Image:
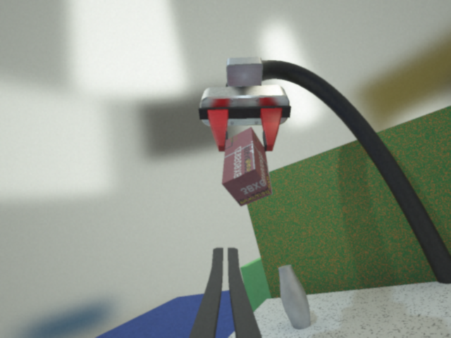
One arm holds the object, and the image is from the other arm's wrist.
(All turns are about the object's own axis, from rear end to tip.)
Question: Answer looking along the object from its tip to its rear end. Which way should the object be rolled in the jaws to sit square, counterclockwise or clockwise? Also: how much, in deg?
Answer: clockwise, 30°
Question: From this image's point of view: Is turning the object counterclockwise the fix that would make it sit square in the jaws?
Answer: no
